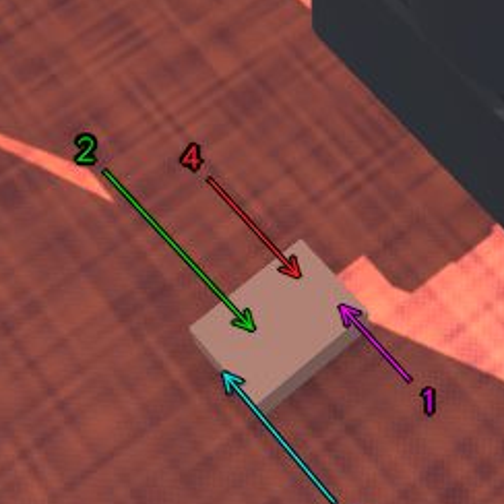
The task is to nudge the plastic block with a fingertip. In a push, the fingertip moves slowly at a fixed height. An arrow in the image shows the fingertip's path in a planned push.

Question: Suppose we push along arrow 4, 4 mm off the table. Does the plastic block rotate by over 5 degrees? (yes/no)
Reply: yes
